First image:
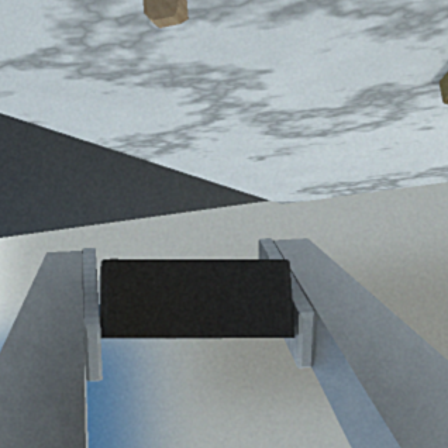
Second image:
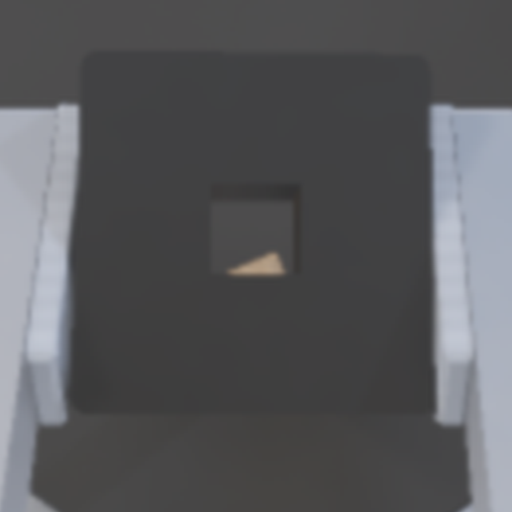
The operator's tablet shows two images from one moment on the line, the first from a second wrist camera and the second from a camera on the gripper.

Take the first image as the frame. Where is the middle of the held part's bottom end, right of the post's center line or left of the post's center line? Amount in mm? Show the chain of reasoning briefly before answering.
Leading end at (185,267), post at (167,22)
Gap along the axis ≈ 43.0 mm
Pushed straight on, it lands at (166,22)
Its miss has a component of 0.8 px left
Scale that way ≈ 5.62 px/mm
Offset = 0.8 / 5.62 = 0.1 mm
So: left, 0.1 mm
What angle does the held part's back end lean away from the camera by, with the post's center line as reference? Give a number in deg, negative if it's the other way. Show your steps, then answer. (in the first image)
If it were straight, the held part would be seen about 86° from end-on
It's seen about 85° from end-on
Its back end leans 86 - 85 = 1° closer to the camera, so its leading end points farther from the camera
So: -1
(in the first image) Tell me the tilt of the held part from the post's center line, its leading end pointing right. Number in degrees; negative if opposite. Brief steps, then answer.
Leading end at (185,267)
10 mm back along its center line: (187,331)
If it were straight, that would be at (190,331)
The difference has a component of 3.4 px left
At about 6.3 px/mm, that's 3.4 / 6.3 = 0.5 mm
Its back end leans asin(0.5 / 10) = 3° that way, so its leading end points right
So: 3
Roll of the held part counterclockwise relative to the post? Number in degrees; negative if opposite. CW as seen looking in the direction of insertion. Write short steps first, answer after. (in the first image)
Across its leading end, its midline runs from (100,267) to (270,267)
Matched to the post, that would run from (106,270) to (271,264)
So it's rolled about 23° clockwise
So: -23
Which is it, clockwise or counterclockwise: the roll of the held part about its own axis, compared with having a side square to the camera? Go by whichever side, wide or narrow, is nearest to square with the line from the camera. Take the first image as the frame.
clockwise
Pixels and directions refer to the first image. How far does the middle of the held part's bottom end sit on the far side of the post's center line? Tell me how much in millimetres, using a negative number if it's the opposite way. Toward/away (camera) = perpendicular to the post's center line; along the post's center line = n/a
0.2
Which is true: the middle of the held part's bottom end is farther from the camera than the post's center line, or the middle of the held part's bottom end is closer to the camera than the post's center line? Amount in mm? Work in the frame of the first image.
farther, 0.2 mm
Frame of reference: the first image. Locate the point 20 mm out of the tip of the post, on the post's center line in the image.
(175,130)
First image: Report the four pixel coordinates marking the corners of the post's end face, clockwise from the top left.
(152,20), (174,16), (181,24), (159,28)
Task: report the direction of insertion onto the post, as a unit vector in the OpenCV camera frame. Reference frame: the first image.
[-0.06, -0.96, 0.28]
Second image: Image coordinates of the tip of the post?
(259,290)
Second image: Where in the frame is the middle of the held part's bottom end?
(251,243)
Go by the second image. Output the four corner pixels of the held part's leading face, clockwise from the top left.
(89,78), (413,81), (419,415), (78,414)
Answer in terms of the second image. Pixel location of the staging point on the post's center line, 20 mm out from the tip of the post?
(255,272)
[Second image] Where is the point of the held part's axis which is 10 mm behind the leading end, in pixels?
(255,229)
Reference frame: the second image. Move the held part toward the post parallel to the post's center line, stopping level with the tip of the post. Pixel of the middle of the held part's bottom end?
(260,288)
